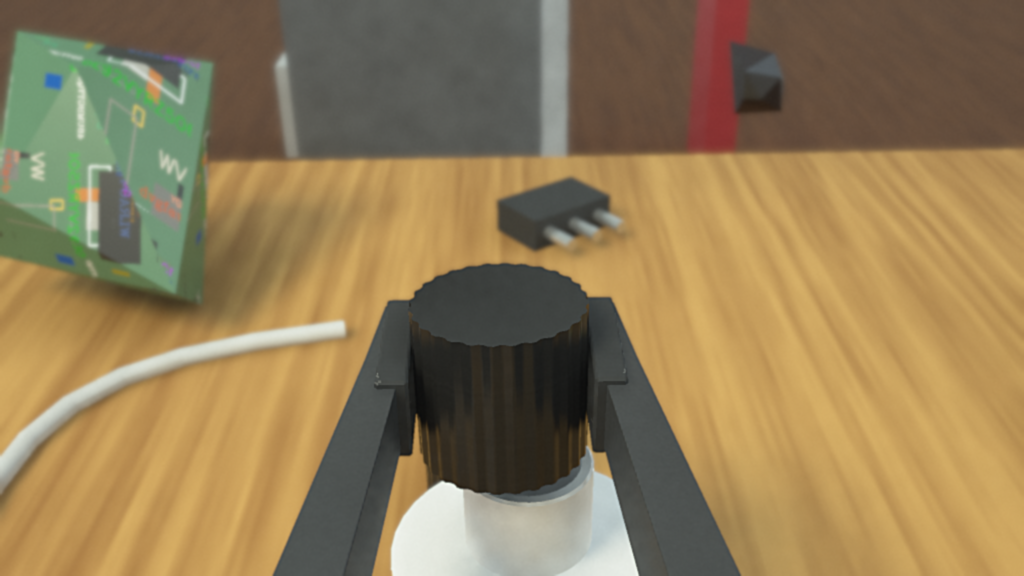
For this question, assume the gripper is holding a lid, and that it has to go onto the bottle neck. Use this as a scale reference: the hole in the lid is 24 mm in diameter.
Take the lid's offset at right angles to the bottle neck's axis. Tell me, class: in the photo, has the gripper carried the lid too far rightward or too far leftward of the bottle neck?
It has carried it too far leftward.
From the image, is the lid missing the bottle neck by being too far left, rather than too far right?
Yes
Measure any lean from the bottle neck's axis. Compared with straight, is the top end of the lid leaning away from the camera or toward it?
Away
